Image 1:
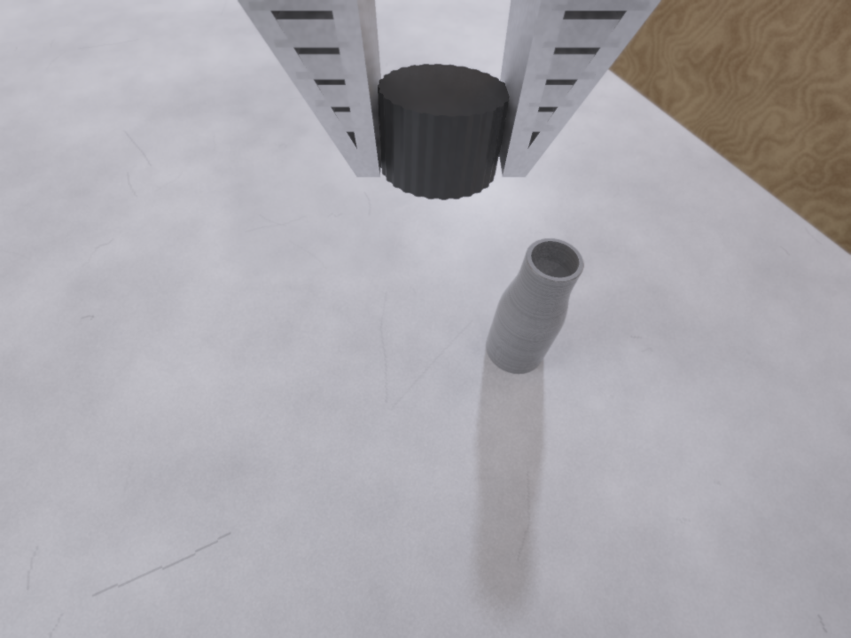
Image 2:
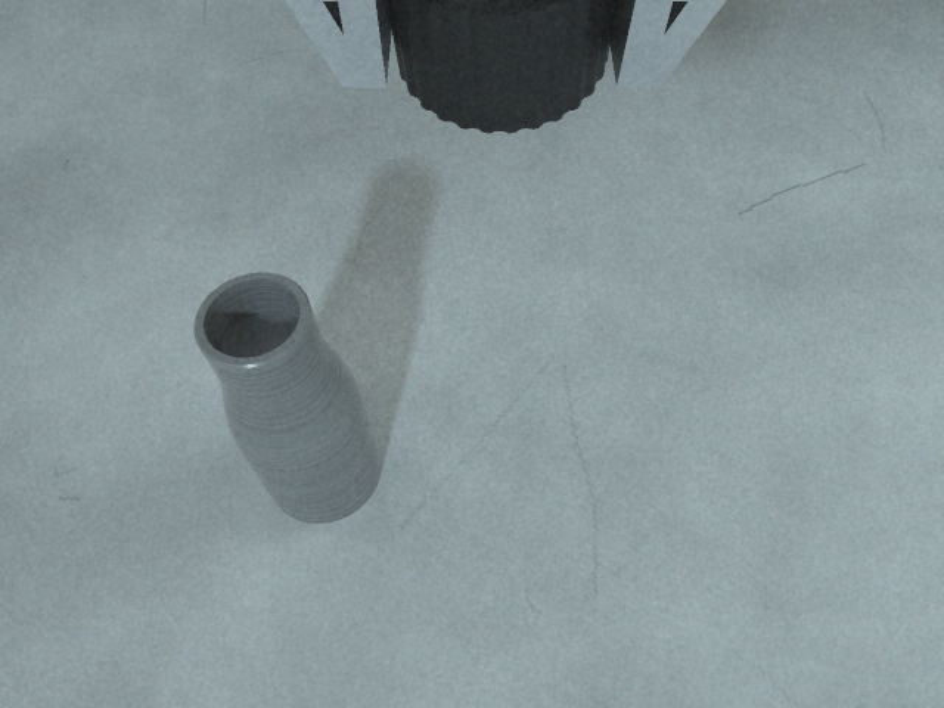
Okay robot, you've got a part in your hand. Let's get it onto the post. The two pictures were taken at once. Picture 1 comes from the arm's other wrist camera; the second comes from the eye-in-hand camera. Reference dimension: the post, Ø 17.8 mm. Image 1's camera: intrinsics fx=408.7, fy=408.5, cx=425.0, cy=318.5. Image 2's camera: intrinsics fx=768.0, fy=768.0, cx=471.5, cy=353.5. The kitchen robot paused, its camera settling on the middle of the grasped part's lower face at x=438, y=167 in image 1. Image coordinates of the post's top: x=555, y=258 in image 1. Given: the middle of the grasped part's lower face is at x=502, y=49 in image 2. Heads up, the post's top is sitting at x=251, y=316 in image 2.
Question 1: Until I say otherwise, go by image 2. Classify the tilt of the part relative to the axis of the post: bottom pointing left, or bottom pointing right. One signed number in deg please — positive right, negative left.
3
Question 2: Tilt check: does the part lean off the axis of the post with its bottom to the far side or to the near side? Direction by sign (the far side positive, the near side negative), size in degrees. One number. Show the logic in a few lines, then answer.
If it were straight, the part would be seen about 54° from end-on
It's seen about 46° from end-on
Its rear end leans 54 - 46 = 8° to the near side, so its bottom points to the far side
So: 8
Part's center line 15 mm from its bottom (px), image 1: x=444, y=90
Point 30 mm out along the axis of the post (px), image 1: x=592, y=176
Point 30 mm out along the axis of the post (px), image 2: x=182, y=171
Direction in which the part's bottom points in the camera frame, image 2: [0.05, 0.41, 0.91]
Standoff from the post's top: 38.5 mm
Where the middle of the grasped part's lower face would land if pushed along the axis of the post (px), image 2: x=501, y=263
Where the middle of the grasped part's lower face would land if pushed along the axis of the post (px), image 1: x=430, y=280
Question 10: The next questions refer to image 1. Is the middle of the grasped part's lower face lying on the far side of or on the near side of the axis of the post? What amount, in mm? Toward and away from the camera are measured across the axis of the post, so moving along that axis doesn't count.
Near side, 19.9 mm
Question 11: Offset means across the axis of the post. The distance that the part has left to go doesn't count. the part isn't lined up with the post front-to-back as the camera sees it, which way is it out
forward, toward the camera
